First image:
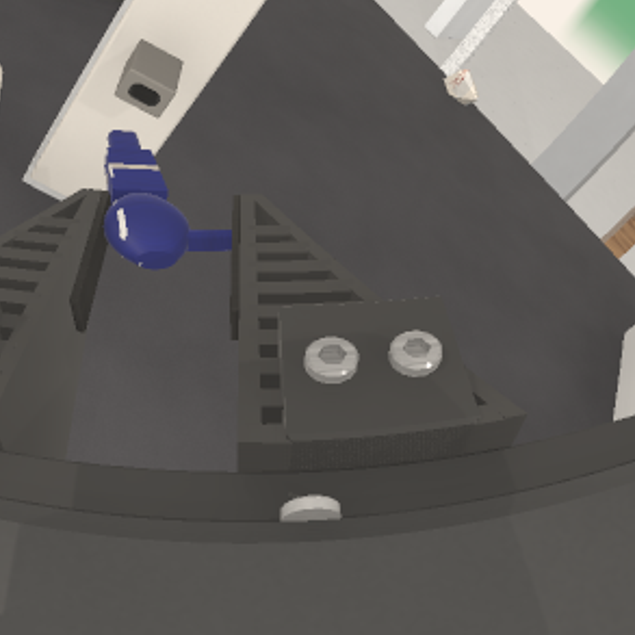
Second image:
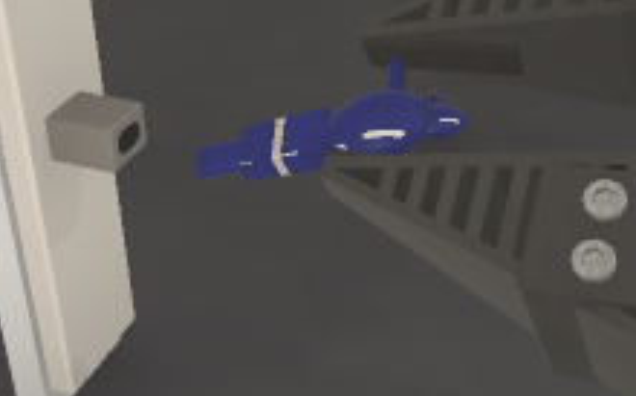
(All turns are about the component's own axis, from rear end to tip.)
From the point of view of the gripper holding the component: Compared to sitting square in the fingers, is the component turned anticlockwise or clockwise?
clockwise
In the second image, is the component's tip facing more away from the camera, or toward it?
away
